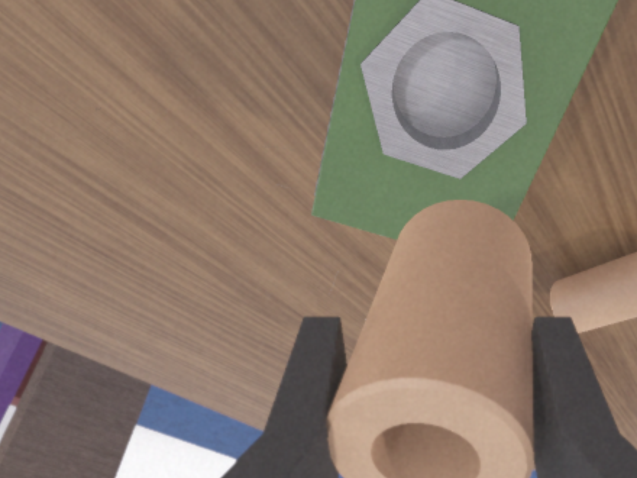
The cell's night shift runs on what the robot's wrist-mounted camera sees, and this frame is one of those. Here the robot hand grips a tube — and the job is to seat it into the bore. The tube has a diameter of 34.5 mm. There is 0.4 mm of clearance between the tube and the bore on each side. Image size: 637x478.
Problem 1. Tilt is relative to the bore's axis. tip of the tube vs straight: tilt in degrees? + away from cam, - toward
+2°

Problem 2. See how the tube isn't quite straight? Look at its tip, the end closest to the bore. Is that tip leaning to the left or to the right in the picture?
Right

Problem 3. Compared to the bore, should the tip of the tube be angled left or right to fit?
Left.

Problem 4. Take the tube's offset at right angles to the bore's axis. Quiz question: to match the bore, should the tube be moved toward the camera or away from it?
Toward it

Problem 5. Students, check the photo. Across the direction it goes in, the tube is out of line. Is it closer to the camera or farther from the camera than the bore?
Farther

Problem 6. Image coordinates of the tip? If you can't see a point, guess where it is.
(461,265)

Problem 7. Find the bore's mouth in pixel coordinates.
(446,94)

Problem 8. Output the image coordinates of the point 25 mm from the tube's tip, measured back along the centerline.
(450,324)

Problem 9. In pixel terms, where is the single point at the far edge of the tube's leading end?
(468,320)

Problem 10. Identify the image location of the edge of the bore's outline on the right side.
(500,84)

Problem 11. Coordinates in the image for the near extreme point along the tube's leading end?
(453,200)

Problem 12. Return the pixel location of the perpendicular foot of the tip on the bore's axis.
(458,178)

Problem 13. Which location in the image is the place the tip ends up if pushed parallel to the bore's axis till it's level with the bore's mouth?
(449,163)

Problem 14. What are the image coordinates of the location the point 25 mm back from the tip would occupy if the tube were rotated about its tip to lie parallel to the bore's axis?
(468,325)
